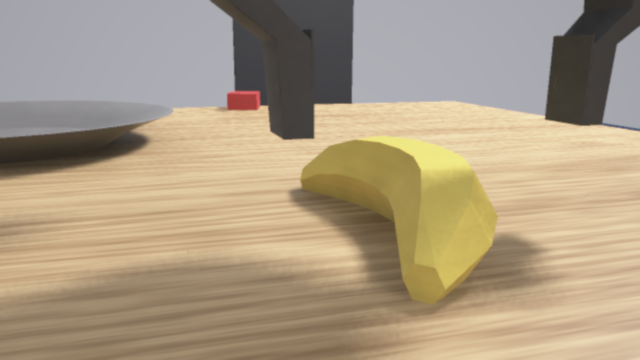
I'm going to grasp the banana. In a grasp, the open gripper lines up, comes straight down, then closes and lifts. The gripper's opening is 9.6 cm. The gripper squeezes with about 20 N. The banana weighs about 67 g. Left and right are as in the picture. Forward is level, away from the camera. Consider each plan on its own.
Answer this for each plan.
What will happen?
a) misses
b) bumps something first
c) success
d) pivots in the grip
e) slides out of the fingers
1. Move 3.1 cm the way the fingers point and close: c
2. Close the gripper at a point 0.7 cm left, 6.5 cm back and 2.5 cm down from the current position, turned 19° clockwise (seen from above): a
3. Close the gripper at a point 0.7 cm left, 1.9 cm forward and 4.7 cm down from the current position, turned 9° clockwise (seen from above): b
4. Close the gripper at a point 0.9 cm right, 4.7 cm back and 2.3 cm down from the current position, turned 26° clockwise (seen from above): e
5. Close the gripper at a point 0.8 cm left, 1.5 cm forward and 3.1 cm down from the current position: c
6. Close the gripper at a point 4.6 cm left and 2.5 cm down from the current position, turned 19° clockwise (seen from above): b
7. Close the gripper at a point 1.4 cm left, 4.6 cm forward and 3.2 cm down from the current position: c
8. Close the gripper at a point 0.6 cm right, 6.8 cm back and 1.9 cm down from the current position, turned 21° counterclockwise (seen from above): a
